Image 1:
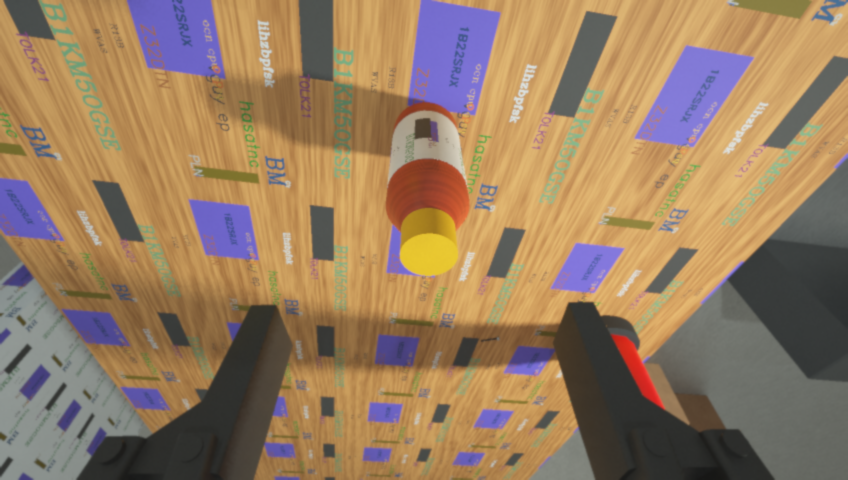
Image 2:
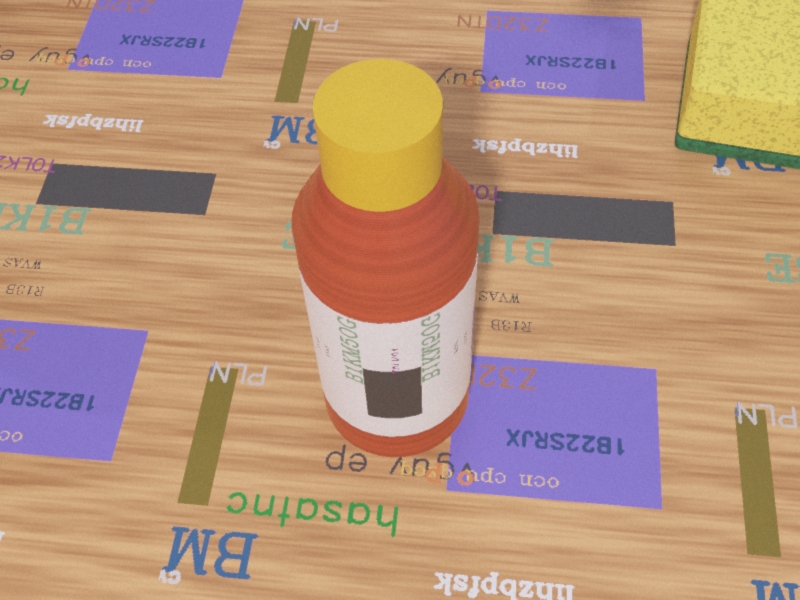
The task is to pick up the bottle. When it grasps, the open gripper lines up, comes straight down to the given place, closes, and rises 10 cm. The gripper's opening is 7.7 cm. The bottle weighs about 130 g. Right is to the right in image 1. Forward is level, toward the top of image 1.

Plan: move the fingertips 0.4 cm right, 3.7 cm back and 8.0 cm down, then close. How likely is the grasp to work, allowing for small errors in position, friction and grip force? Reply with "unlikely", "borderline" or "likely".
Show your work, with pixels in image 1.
Open fingertips: [352, 238] and [506, 236]
Their height above the table: 11.7 cm
Way in: clear.
The fingers overlap it by 1.2 cm from their tips.
Width at the pads: 2.7 cm
Once gripped, the pads press on it head-on.
Weight: about 130 g
Center of mass: [426, 174], 0.1 cm horizontally from the middle of where it's gripped
The pads can hold that.
Answer: likely
